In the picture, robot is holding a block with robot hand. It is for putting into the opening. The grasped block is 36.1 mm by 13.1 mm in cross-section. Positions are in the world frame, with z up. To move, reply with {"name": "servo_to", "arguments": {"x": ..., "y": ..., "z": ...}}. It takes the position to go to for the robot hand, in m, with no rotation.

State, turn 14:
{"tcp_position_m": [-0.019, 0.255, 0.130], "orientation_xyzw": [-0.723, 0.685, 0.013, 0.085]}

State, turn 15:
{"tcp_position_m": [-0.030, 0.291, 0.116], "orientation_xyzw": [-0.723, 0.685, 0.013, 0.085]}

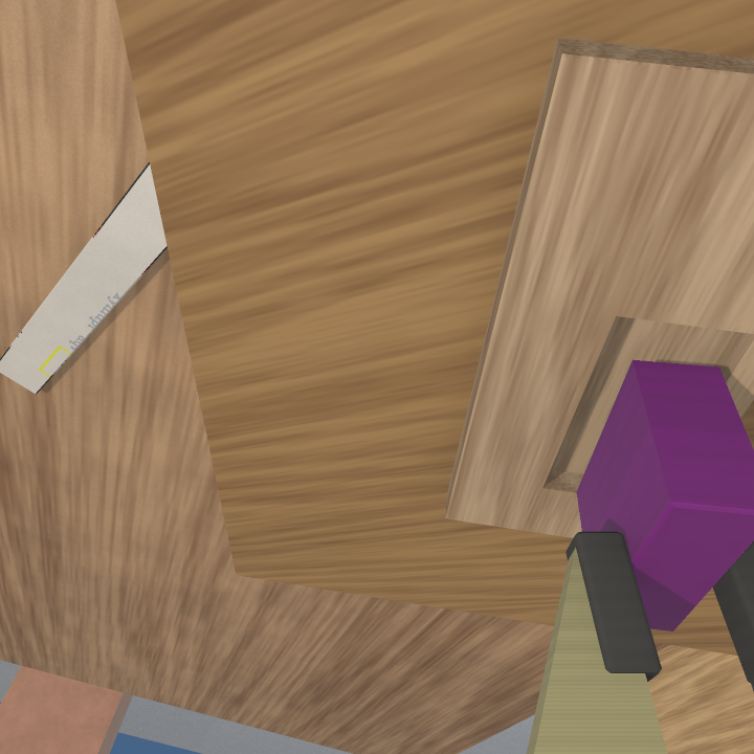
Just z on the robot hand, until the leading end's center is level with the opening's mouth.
{"name": "servo_to", "arguments": {"x": -0.030, "y": 0.291, "z": 0.115}}

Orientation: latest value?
[-0.723, 0.685, 0.013, 0.085]

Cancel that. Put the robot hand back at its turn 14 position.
{"name": "servo_to", "arguments": {"x": -0.019, "y": 0.255, "z": 0.130}}
